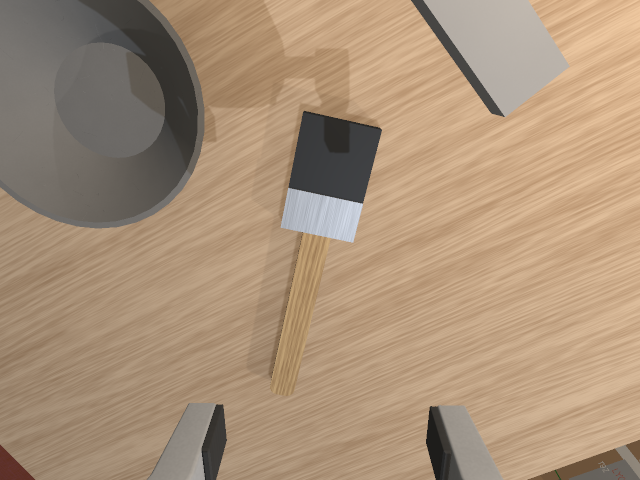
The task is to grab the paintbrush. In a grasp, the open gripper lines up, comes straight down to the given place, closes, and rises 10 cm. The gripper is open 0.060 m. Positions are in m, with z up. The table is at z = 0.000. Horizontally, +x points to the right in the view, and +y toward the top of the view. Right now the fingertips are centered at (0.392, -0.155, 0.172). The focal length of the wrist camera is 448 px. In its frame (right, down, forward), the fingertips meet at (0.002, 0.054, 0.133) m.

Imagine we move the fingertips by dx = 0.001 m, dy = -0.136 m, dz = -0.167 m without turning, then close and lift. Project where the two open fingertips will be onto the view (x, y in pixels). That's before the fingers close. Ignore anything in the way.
(287, 402) and (367, 403)

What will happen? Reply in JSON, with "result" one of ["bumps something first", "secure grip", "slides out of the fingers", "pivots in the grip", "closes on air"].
{"result": "closes on air"}

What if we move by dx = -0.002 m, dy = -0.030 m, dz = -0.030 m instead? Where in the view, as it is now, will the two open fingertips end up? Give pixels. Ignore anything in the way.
(243, 426) and (399, 428)

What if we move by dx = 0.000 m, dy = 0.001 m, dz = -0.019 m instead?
(237, 377) and (415, 379)

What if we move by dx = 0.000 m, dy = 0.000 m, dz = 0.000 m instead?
(225, 423) and (427, 425)

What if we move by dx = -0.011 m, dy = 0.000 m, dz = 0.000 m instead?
(188, 421) and (389, 423)

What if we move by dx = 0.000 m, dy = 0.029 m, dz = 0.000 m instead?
(217, 338) and (436, 340)

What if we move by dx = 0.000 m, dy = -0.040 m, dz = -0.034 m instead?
(250, 439) and (401, 440)

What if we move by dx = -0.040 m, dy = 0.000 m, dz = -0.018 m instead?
(118, 381) and (296, 382)
